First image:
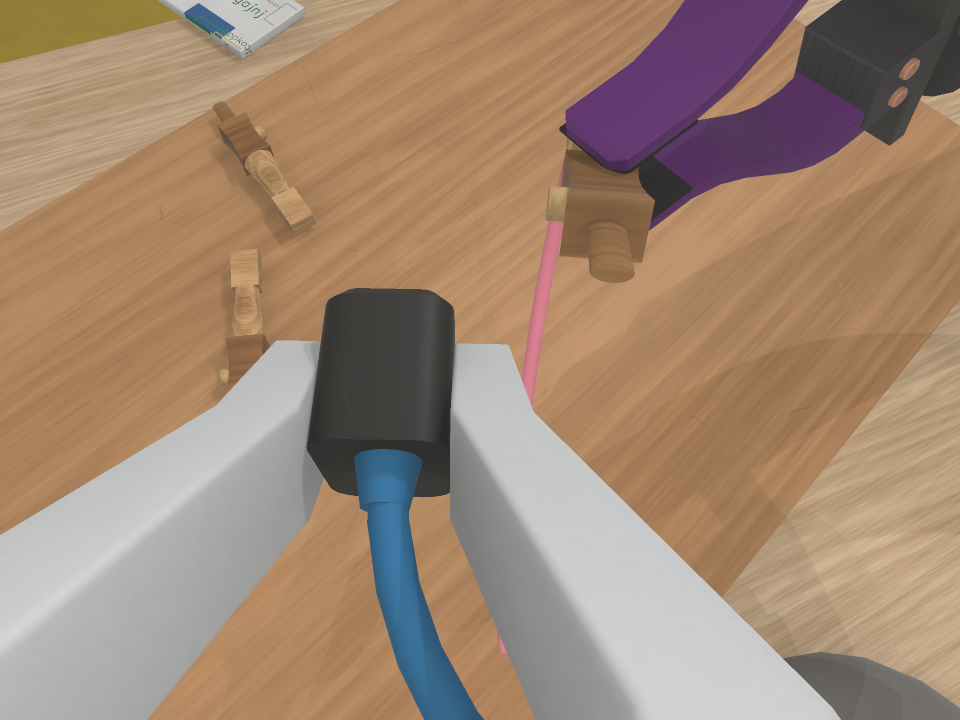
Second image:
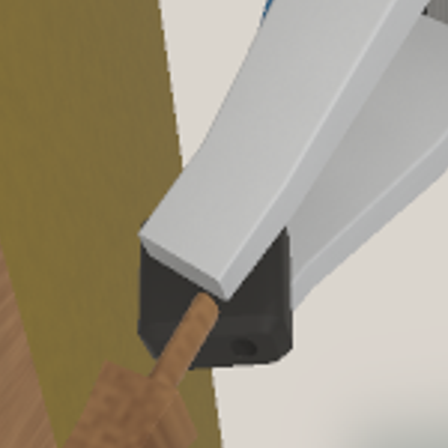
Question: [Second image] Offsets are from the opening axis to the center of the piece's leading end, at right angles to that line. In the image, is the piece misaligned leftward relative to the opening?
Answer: Yes
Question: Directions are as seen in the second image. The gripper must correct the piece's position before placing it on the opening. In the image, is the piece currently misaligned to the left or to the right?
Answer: To the left
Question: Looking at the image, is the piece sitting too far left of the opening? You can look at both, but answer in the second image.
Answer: Yes
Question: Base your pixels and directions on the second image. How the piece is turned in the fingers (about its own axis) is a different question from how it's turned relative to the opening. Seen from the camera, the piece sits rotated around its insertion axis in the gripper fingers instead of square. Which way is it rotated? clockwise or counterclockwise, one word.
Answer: counterclockwise
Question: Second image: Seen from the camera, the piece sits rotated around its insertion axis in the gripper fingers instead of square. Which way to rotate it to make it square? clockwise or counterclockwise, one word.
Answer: clockwise
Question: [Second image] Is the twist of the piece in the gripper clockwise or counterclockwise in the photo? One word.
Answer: counterclockwise
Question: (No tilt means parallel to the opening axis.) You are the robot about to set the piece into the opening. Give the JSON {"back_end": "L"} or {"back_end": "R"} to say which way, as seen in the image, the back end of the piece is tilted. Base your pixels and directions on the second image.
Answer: {"back_end": "L"}
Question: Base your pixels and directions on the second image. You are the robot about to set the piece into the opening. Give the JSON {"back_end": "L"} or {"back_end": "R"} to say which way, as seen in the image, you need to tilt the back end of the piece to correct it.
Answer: {"back_end": "R"}
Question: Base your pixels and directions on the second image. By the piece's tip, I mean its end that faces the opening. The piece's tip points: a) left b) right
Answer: b
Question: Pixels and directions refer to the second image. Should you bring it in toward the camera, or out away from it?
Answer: Out away from it
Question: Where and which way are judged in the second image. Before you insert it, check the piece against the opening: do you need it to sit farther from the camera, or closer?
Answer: Farther
